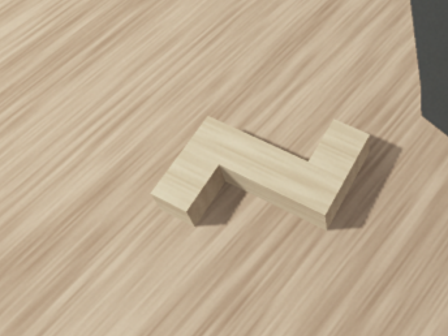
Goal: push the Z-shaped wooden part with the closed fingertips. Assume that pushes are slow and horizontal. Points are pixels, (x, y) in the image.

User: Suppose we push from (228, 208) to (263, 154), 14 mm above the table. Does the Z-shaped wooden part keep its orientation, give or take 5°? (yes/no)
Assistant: no
